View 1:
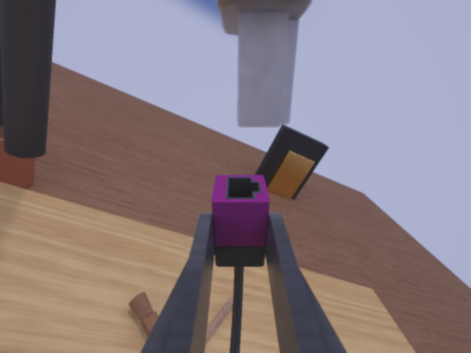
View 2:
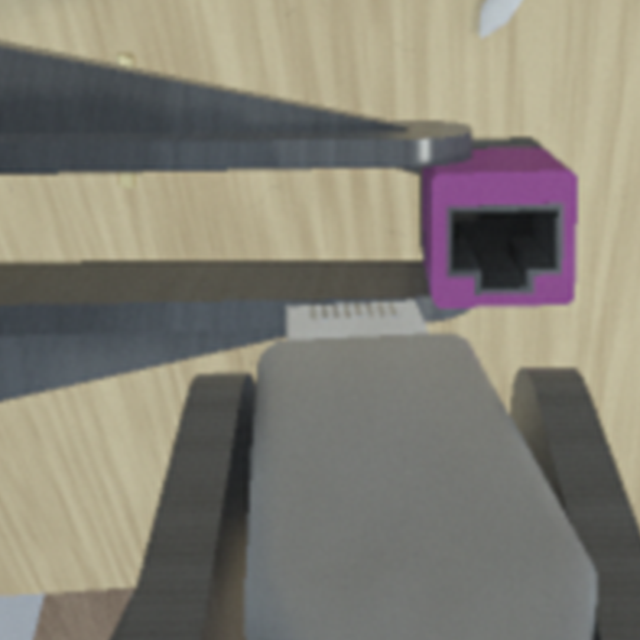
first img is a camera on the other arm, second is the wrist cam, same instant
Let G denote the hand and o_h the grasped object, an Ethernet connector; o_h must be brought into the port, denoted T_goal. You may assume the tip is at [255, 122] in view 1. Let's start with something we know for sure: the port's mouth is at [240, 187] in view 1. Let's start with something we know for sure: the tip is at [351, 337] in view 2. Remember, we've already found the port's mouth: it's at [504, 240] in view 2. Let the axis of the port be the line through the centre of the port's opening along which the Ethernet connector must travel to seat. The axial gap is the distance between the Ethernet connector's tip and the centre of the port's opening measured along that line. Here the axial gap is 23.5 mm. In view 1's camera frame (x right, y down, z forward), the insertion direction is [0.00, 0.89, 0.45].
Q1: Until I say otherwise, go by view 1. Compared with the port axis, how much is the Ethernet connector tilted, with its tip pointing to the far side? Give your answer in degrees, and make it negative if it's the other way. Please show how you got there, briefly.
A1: If it were straight, the Ethernet connector would be seen about 78° from end-on
It's seen about 82° from end-on
Its back end leans 82 - 78 = 4° to the far side, so its tip points to the near side
Answer: -4
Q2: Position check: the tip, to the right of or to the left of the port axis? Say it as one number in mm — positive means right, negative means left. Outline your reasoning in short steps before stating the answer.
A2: Tip at [255, 122], port at [240, 187]
Gap along the axis ≈ 23.5 mm
Pushed straight in, it lands at [251, 224]
Its miss has a component of 12.0 px right
Scale that way ≈ 3.74 px/mm
Offset = 12.0 / 3.74 = 3.2 mm
Answer: 3.2
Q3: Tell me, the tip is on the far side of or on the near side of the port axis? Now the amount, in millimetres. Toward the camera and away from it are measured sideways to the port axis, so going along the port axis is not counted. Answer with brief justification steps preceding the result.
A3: View 1: tip at [255, 122], port at [240, 187]
View 2: tip at [351, 337], port at [504, 240]
Let g be the gap along the axis, d the offset away from view 1's camera, and s the offset to the right in view 1
s ≈ 3.2 mm
In view 1 it looks 11.8 mm out along the axis: 0.87 g + 0.49 d - 0.01 s = 11.8
In view 2 it looks -16.5 mm across the axis (right is positive): 0.84 d - 0.54 s = -16.5
Solving: g = 23.5 mm, d = -17.6 mm
Answer: near side, 17.6 mm
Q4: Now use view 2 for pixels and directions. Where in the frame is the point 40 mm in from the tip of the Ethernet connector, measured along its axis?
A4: [414, 624]
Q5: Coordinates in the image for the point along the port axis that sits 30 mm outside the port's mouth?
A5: [559, 334]
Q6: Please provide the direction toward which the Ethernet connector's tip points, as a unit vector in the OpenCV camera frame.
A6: [-0.10, -0.22, 0.97]
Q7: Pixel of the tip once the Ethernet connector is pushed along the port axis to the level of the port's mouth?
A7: [352, 263]
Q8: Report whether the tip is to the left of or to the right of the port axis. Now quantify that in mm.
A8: left, 17.6 mm
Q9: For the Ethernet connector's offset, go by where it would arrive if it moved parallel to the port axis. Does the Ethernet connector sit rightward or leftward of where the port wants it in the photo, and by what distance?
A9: Leftward, 17.6 mm
